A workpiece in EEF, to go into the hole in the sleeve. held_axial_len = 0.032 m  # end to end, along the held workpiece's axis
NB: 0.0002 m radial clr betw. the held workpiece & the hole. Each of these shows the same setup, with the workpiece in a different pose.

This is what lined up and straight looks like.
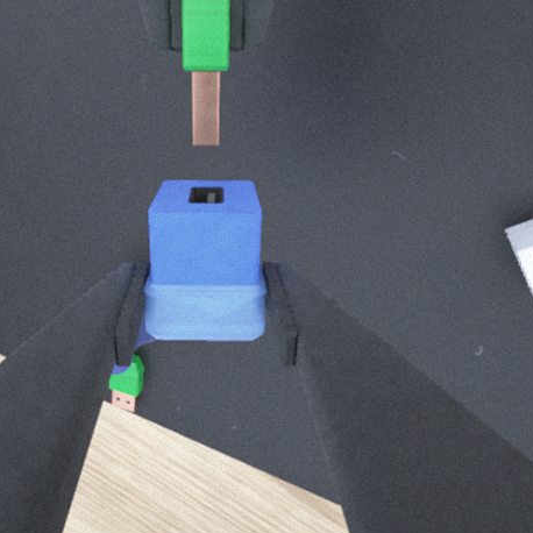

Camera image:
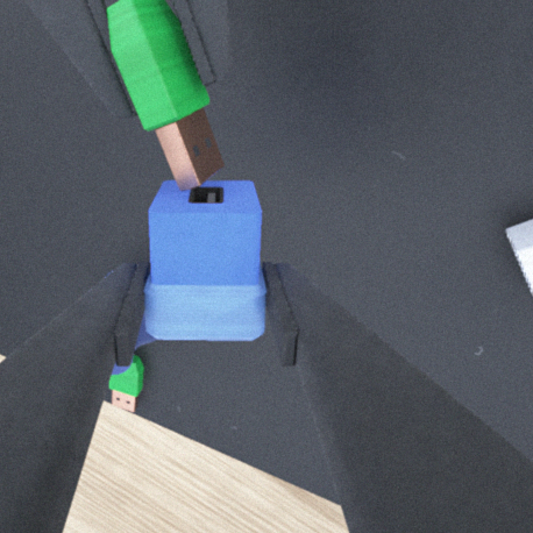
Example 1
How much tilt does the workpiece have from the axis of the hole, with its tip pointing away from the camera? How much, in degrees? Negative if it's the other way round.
0

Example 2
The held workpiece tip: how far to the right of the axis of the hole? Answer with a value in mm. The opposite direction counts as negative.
-0.6

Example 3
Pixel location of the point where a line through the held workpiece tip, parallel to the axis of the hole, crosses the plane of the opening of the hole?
(203, 192)

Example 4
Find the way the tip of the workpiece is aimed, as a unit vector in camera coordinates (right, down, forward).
[0.36, 0.86, 0.36]

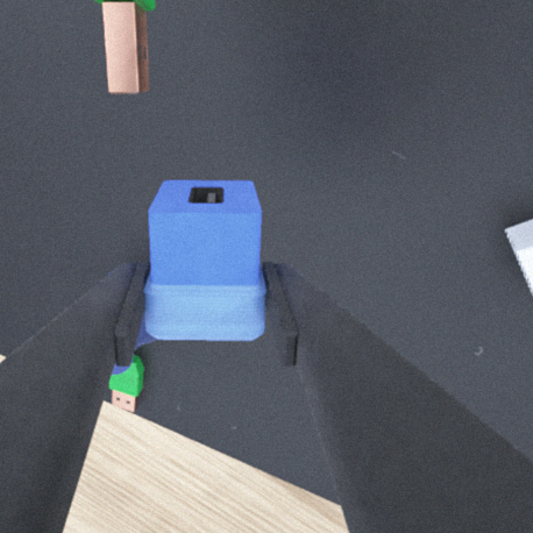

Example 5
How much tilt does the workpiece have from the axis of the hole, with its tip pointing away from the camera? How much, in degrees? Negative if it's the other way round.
0

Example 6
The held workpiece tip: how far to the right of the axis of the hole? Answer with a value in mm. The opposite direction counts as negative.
-12.6

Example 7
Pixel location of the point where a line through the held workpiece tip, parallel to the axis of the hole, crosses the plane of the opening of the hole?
(136, 207)

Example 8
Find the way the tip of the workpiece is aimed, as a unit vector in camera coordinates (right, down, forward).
[0.00, 0.92, 0.39]

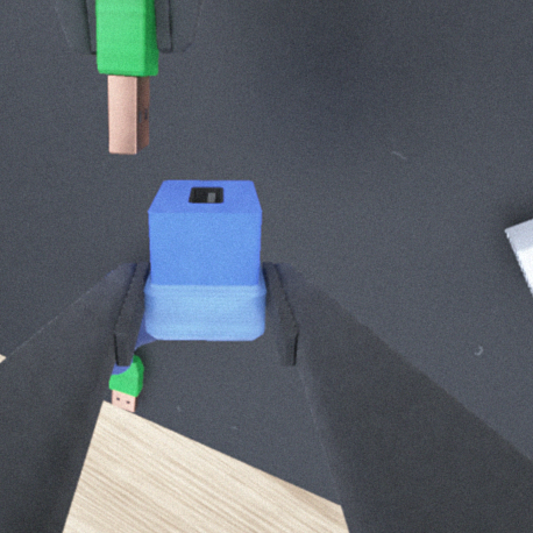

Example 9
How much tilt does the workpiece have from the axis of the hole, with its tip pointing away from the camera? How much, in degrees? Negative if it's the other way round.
1

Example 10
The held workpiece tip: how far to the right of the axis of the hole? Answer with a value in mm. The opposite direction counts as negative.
-13.6

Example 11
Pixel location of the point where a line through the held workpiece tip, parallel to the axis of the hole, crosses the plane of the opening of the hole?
(133, 200)

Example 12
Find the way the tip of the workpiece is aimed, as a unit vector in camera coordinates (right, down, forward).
[-0.06, 0.92, 0.39]

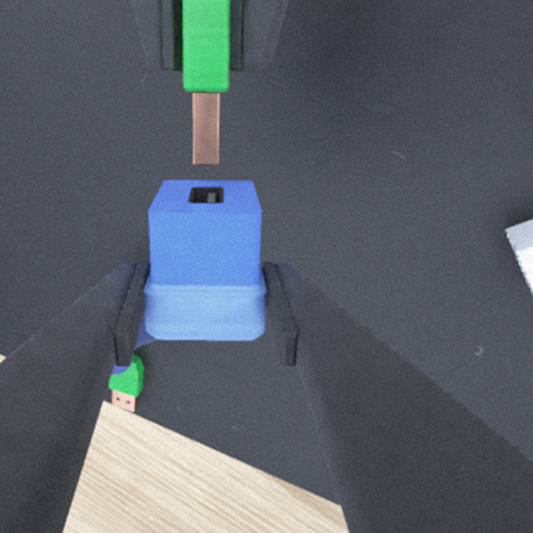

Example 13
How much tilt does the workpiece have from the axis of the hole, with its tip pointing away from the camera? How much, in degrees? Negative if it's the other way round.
0

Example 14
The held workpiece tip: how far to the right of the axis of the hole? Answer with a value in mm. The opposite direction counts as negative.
0.0

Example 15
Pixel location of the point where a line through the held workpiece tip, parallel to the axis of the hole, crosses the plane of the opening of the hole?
(206, 194)

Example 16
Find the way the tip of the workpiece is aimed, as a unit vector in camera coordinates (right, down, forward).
[0.00, 0.92, 0.39]

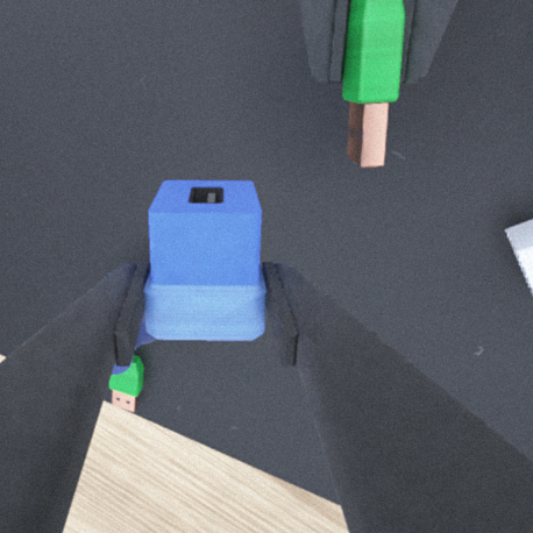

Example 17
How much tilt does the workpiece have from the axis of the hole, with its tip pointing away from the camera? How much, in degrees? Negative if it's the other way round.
1

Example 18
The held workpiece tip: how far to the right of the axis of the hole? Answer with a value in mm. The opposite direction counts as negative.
30.4

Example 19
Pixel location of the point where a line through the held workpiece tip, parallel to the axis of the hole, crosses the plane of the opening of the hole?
(361, 182)

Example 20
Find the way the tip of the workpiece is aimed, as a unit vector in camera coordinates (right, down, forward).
[0.06, 0.92, 0.39]

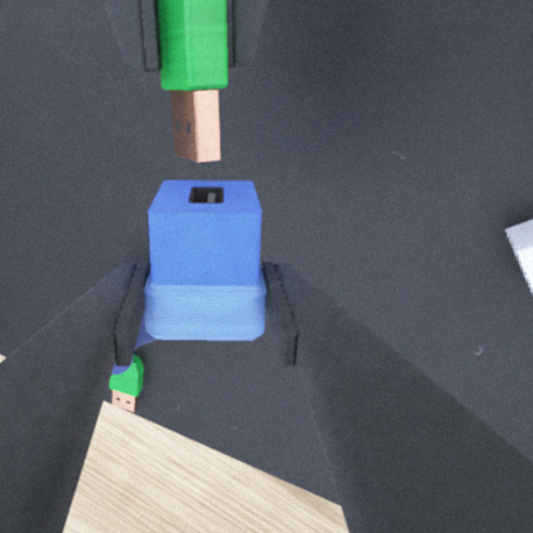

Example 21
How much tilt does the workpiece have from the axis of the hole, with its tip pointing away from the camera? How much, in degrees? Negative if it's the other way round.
0

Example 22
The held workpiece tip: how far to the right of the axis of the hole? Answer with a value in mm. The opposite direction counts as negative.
-1.9

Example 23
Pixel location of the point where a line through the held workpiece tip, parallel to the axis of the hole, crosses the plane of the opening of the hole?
(196, 194)

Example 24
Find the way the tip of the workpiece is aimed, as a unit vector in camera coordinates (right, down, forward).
[0.04, 0.92, 0.38]

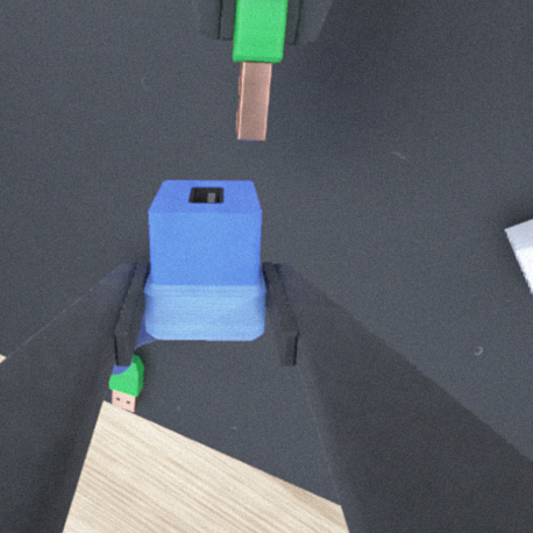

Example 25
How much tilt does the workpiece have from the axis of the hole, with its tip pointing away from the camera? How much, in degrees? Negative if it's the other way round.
0

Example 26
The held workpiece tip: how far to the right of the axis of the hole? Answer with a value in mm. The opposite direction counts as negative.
7.6

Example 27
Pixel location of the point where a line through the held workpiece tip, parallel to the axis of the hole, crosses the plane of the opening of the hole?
(247, 199)

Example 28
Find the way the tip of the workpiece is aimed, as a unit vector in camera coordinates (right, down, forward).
[-0.05, 0.92, 0.39]
